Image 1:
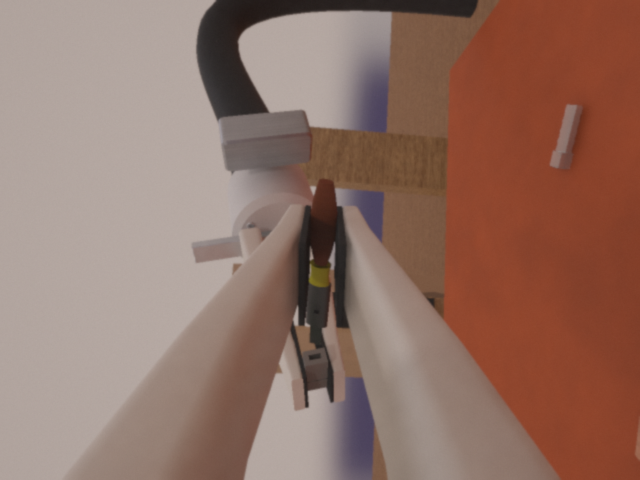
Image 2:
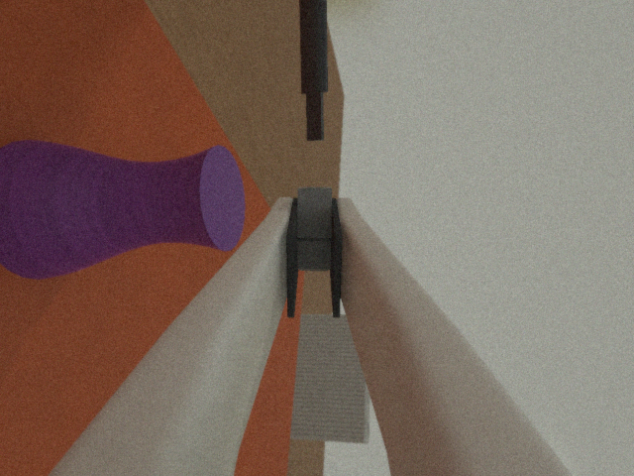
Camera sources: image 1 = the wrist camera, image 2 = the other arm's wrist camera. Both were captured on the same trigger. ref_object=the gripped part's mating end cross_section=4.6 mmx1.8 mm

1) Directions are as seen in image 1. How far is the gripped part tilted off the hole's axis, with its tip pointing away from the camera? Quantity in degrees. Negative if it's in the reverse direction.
+2
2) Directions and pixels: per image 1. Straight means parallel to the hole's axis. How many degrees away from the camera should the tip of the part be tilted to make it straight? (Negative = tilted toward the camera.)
-2°
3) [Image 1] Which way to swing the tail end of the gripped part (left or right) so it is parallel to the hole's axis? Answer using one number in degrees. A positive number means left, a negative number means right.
+2
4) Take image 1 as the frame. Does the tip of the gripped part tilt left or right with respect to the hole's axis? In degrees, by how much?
left, 2°
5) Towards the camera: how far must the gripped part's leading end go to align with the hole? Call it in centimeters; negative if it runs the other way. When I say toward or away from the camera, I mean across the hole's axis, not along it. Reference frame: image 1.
-0.11
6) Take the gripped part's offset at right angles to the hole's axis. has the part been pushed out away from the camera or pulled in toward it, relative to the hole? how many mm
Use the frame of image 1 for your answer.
pulled in toward the camera, 1.1 mm
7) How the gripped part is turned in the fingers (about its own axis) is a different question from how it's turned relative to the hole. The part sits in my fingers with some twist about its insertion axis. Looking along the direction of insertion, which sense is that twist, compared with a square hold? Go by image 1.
Clockwise
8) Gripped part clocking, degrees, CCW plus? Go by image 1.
-11°
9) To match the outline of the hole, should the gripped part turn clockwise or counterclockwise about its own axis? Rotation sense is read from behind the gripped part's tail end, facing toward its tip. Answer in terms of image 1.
counterclockwise
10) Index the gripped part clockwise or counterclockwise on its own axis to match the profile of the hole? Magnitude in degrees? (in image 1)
counterclockwise, 25°
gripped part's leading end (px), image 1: [315, 342]
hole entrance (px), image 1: [315, 356]
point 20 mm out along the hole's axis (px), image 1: [314, 330]
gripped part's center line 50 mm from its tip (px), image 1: [320, 261]
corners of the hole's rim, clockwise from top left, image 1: [308, 355], [320, 352], [321, 358], [309, 360]
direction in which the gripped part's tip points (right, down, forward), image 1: [-0.04, 0.67, 0.74]
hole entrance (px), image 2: [314, 187]
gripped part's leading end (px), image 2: [315, 140]
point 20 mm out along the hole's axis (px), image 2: [315, 115]
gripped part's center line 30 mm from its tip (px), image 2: [313, 29]
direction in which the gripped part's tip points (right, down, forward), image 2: [0.02, 0.99, 0.14]
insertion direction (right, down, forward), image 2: [-0.01, 0.98, 0.17]
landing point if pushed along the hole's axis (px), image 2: [315, 187]
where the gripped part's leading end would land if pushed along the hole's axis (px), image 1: [315, 359]
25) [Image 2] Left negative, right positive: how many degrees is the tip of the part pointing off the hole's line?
2°
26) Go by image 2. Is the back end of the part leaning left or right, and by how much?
Left, 2°
